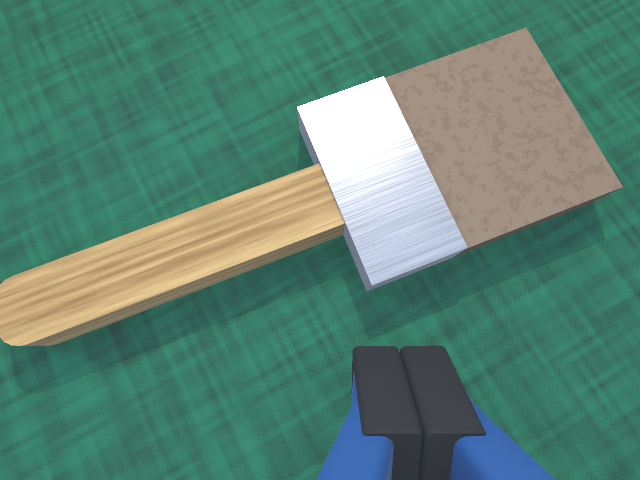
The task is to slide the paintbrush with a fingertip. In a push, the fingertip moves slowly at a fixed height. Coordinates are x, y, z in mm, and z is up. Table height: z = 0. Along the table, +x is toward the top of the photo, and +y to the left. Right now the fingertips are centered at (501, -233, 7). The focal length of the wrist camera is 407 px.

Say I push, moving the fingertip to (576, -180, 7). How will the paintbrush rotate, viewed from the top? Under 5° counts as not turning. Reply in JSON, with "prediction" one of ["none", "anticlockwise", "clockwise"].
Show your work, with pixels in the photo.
The push goes from (397, 377) to (203, 109).
In the photo, it goes mostly up.
The center of mass is at (355, 190).
The push's line passes left of the center of mass.
Pushing up, left of the center of mass, turns it clockwise.
Answer: {"prediction": "clockwise"}
